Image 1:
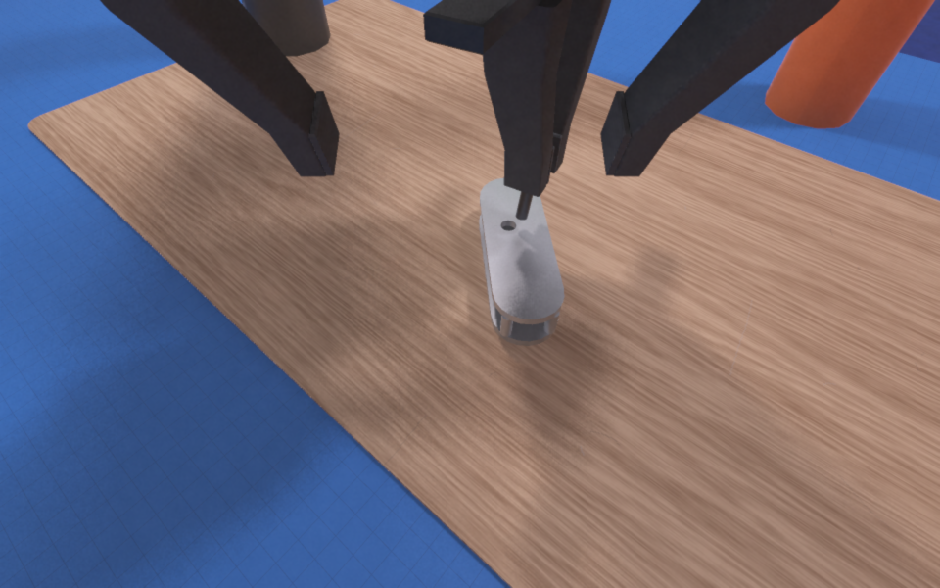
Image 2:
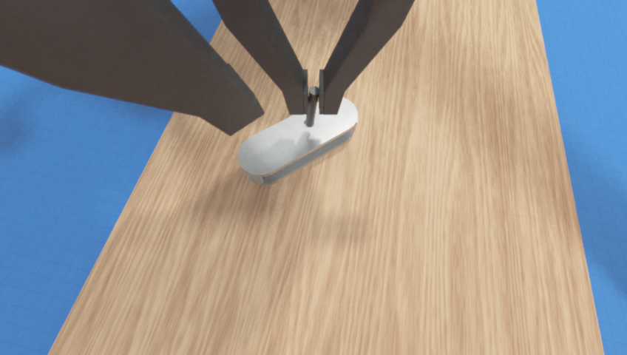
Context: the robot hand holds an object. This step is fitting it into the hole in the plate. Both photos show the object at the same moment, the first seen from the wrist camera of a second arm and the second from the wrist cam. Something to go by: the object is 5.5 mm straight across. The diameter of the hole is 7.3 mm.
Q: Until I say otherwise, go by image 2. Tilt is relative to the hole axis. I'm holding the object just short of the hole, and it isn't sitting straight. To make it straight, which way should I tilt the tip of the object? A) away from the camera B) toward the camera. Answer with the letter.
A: B
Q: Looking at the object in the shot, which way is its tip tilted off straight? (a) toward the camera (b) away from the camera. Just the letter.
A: b
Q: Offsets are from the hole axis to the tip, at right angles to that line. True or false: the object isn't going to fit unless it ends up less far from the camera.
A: False
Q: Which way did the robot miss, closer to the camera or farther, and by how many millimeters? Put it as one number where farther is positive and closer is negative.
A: -5.7 mm
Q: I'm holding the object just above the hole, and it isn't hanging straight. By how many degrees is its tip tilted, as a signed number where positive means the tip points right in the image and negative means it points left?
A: -5.3°
